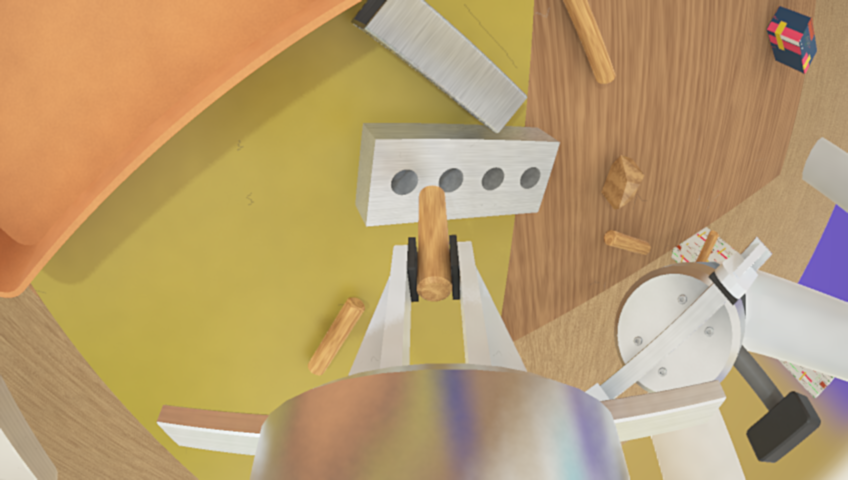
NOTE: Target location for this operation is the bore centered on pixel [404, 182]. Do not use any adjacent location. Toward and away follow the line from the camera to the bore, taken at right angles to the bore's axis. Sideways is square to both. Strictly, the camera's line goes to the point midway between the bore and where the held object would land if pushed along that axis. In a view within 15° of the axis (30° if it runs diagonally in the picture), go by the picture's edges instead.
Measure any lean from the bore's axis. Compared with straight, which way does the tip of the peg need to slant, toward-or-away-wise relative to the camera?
Toward the camera
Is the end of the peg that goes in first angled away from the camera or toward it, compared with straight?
away
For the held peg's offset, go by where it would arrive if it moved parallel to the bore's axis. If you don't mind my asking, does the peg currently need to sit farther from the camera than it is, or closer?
closer
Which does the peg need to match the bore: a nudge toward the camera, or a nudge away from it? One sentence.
It needs a nudge toward the camera.
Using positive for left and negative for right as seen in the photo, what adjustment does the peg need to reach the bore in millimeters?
+5.4 mm
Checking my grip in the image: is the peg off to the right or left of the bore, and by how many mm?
Right, 5.4 mm
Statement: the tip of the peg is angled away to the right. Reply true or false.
true
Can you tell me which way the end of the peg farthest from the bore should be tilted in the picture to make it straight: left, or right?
Right
